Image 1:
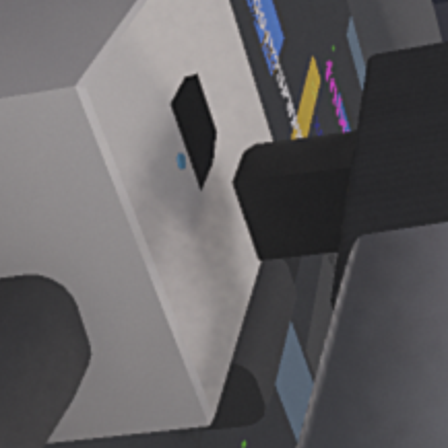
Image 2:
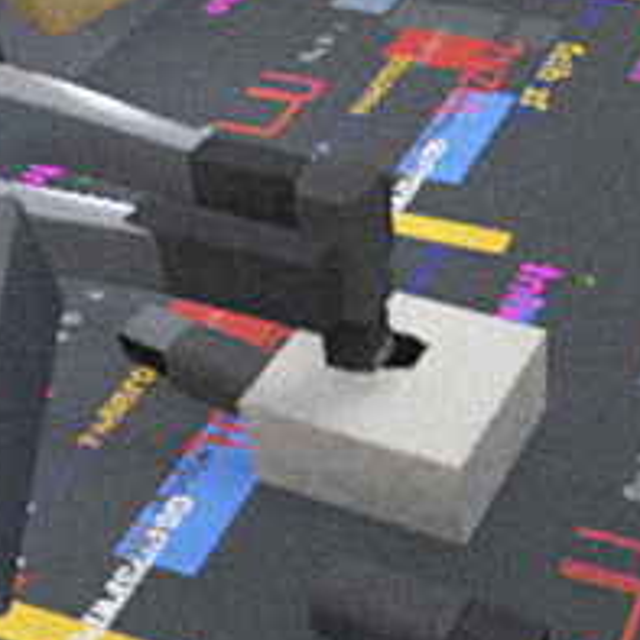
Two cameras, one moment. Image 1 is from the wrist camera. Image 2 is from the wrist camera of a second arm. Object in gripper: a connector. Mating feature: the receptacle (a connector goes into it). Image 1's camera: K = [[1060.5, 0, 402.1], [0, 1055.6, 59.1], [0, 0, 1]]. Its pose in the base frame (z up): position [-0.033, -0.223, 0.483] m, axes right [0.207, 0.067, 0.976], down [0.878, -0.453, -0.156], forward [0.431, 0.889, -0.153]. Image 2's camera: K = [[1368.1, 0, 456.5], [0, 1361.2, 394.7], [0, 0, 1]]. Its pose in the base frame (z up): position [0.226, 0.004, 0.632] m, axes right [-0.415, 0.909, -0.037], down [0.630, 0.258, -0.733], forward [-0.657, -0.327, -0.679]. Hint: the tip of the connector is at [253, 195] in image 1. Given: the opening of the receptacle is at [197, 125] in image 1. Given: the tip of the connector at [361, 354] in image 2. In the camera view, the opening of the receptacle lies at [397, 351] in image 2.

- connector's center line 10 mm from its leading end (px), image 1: [328, 186]
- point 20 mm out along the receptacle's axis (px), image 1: [348, 101]
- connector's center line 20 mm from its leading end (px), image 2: [351, 281]
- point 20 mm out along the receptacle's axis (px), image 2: [391, 279]
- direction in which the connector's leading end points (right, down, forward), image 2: [0.06, 0.73, 0.68]
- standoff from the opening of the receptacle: 5.5 mm
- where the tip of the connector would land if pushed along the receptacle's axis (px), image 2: [363, 373]
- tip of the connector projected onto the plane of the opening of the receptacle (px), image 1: [212, 201]

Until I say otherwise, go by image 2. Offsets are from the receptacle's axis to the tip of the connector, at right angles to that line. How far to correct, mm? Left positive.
-7.9 mm

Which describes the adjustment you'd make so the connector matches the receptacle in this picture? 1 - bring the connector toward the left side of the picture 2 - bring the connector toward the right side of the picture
2

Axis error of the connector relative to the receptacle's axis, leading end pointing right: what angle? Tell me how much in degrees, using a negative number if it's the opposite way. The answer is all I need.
+1

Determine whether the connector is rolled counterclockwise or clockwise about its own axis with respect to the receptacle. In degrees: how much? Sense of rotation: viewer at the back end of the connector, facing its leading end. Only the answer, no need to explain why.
2 degrees counterclockwise

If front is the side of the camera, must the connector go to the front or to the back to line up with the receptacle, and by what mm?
To the back, 6.4 mm.

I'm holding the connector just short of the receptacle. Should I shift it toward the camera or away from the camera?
I should shift it away from the camera.
